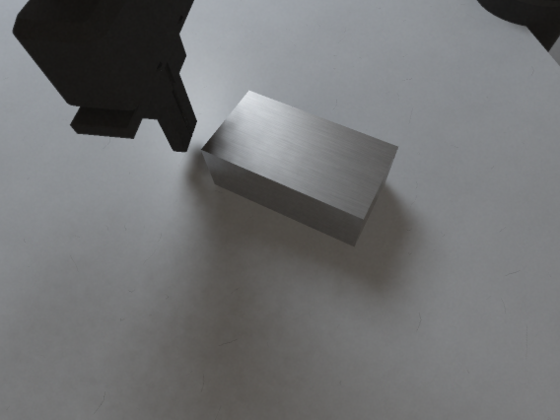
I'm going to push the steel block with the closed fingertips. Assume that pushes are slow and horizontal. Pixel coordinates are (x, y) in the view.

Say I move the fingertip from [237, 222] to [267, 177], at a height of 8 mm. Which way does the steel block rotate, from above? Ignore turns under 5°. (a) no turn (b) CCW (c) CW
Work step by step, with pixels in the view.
In the view, it goes mostly up.
The center of mass is at [300, 166]. Projected to the push's height, it's at [300, 175].
The push's line passes left of the center of mass.
Pushing up, left of the center of mass, turns it clockwise.
Answer: c
